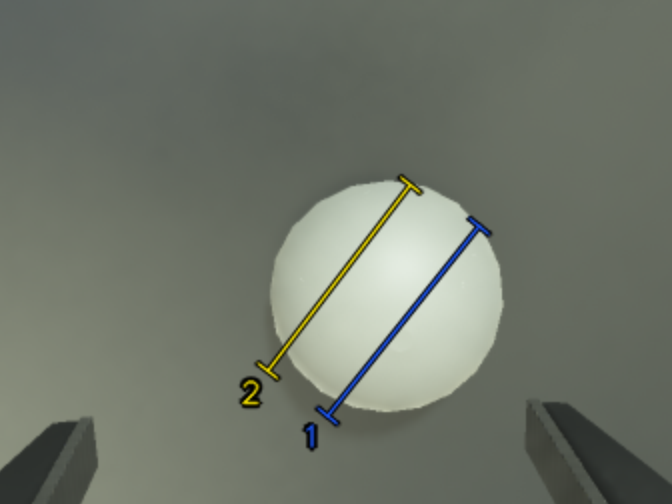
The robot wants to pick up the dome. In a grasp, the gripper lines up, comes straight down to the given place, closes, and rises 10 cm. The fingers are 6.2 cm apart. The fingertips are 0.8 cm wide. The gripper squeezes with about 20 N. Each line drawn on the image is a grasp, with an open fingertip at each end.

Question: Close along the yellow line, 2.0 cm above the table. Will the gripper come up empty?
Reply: Yes
